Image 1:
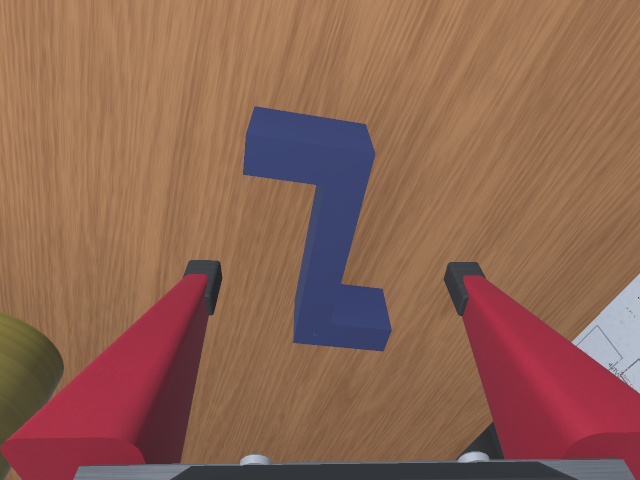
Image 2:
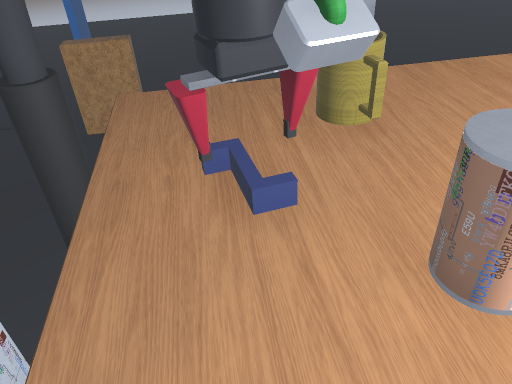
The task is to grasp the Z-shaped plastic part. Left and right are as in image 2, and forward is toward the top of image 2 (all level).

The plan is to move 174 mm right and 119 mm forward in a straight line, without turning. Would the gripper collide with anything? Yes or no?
Yes
